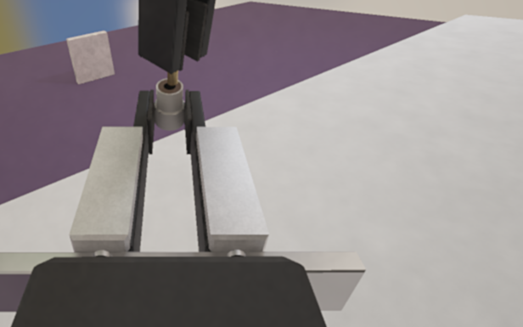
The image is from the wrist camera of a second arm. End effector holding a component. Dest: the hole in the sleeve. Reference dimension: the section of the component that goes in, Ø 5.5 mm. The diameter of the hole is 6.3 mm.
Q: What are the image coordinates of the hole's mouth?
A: [169, 86]

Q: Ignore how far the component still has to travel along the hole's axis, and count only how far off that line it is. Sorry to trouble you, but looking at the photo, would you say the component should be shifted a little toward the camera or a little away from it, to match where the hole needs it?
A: toward

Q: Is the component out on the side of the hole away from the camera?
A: Yes

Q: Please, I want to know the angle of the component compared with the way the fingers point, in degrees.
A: 4 deg

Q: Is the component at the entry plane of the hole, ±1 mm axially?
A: Yes

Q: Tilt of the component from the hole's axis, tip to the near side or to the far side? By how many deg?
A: Hard to tell from this view: somewhere between 22 deg to the near side and 6 deg to the far side. I'd look again from closer, or from another side.

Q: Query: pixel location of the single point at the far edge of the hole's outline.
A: [169, 82]

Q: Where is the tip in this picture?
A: [172, 83]

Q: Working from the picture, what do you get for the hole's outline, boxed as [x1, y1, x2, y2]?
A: [163, 82, 175, 90]

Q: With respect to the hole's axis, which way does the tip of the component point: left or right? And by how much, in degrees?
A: 0 deg

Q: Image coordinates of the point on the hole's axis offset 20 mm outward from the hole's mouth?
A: [169, 52]
